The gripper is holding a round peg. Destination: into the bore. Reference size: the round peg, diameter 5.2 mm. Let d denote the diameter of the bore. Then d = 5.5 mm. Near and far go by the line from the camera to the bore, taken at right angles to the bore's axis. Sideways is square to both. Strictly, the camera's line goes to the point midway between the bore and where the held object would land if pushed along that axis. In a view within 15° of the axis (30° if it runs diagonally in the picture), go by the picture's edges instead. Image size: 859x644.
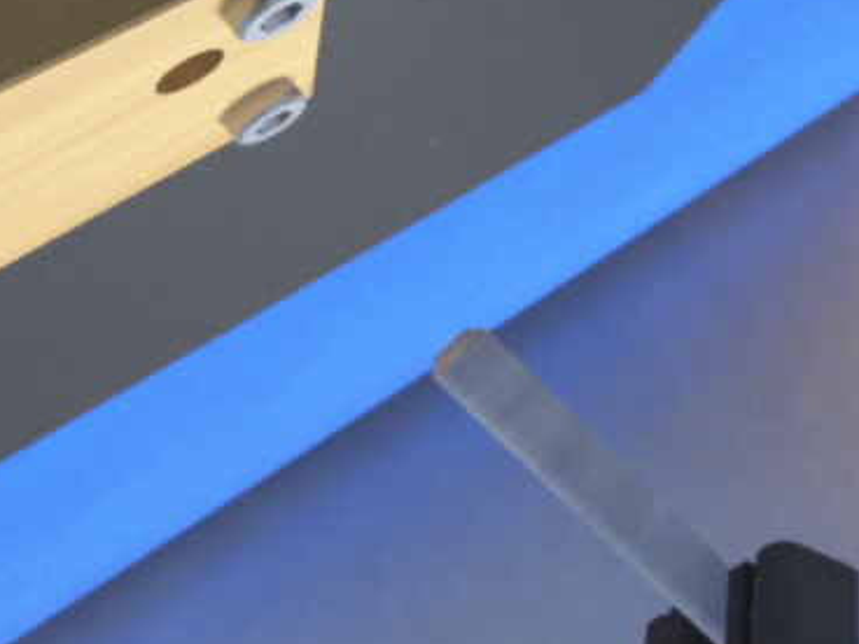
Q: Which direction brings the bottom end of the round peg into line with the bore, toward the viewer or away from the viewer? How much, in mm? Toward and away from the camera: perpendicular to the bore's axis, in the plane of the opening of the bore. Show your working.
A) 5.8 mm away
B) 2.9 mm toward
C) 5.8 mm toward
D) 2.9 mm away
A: Tip at [451, 345], bore at [190, 71]
Gap along the axis ≈ 27.4 mm
Pushed straight in, it lands at [229, 63]
Its miss has a component of 13.4 px away from the viewer
Scale that way ≈ 4.58 px/mm
Offset = 13.4 / 4.58 = 2.9 mm
Answer: B

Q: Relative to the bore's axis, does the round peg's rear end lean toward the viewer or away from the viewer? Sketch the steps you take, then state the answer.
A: If it were straight, the round peg would be seen about 84° from end-on
It's seen about 99° from end-on
Its rear end leans 99 - 84 = 15° away from the viewer, so its tip points toward the viewer
Answer: away

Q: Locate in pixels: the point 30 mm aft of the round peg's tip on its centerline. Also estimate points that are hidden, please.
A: [713, 595]

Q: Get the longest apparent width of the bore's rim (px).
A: 80 px

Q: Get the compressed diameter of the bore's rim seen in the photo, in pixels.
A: 26 px

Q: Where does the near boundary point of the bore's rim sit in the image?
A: [181, 61]

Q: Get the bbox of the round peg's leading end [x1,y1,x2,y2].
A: [433, 327, 470, 362]
